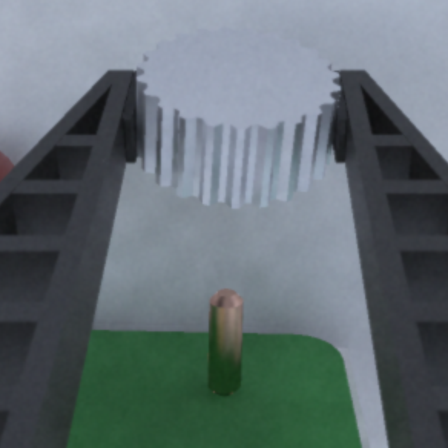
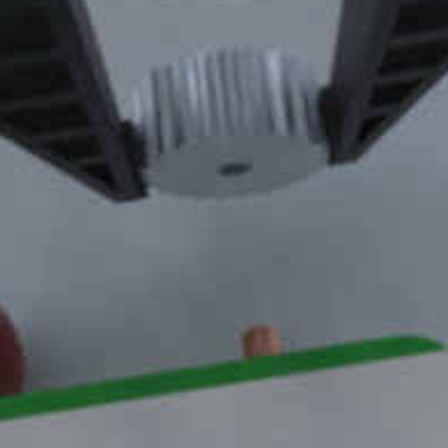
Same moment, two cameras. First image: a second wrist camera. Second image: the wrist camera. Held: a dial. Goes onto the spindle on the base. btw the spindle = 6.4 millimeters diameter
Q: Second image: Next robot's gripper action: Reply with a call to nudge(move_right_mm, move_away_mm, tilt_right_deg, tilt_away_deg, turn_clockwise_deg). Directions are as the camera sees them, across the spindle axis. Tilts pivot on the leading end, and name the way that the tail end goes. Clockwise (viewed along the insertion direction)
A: nudge(-0.9, 5.3, -3, 18, 0)
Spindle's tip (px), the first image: (226, 292)
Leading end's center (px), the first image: (233, 147)
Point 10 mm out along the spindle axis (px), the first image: (227, 242)
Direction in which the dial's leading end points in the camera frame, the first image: [-0.07, 0.87, 0.49]
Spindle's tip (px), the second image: (257, 329)
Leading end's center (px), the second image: (234, 169)
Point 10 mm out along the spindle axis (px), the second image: (249, 279)
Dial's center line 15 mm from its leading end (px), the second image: (225, 91)
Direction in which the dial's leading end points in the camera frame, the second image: [0.12, 0.97, -0.20]
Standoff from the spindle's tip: 30.0 mm
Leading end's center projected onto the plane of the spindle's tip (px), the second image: (260, 313)
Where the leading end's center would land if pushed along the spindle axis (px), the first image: (229, 305)
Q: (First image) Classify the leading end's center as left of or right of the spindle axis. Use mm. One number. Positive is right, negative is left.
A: 0.6
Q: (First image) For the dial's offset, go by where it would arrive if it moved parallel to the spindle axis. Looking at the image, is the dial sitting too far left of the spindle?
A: No
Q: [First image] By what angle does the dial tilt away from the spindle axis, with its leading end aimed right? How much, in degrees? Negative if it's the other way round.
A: -2
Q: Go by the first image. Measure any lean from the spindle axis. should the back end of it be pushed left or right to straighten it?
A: left
